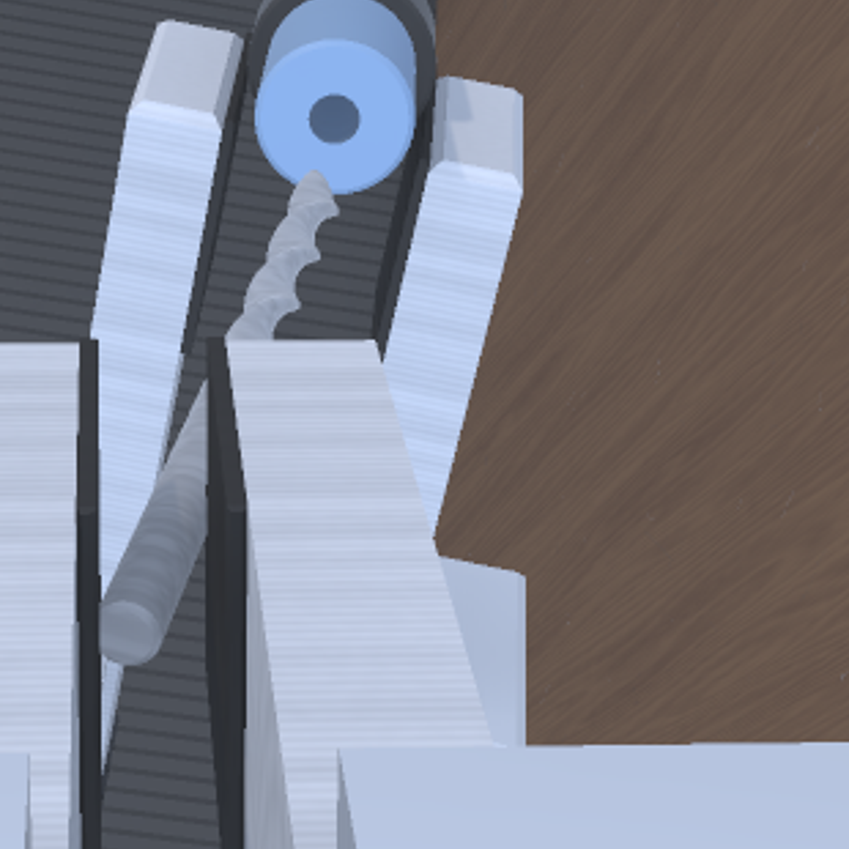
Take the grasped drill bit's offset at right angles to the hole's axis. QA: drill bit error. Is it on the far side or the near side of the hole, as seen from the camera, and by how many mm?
Far side, 1.4 mm

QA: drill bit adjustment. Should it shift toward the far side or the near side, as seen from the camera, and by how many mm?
Near side, 1.4 mm

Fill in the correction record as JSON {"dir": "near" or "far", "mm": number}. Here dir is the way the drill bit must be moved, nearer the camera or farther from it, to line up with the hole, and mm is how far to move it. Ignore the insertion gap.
{"dir": "near", "mm": 1.4}

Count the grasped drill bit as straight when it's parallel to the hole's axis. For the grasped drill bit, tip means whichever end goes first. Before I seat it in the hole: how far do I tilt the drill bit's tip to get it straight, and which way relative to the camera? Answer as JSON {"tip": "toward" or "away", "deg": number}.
{"tip": "away", "deg": 4}

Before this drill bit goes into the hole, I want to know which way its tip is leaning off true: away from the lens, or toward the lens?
Toward the lens

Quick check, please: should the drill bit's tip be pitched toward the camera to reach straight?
No

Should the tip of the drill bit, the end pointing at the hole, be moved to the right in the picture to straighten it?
No
